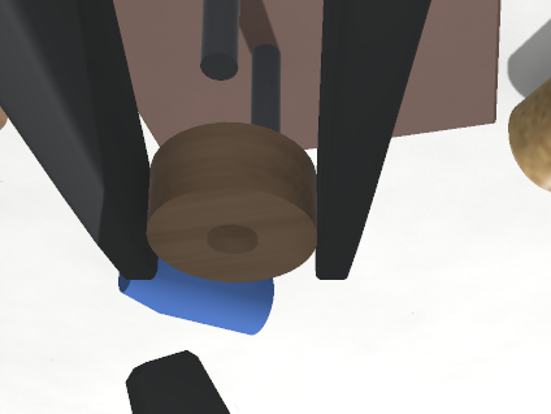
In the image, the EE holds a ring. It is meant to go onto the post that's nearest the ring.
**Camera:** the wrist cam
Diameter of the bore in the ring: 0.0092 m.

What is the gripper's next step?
Swing the ring's back end 2 degrees farther from the camera, pivoting on its leading end. Shift the ring 3 mm left and 4 mm closer to the camera. Then guide it straight on.
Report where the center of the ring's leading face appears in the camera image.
(233, 178)
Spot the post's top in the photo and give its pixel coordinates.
(219, 67)
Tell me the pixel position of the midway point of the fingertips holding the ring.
(237, 246)
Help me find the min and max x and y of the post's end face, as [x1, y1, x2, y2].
[200, 53, 238, 80]
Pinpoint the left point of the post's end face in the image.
(200, 65)
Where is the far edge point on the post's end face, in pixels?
(219, 80)
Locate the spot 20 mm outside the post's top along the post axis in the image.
(216, 163)
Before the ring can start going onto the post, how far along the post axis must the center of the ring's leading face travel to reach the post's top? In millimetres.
20 mm
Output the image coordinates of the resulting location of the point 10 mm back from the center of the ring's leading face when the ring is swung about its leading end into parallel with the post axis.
(232, 228)
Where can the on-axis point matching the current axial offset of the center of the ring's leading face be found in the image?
(216, 164)
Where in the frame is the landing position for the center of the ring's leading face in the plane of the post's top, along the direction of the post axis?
(236, 83)
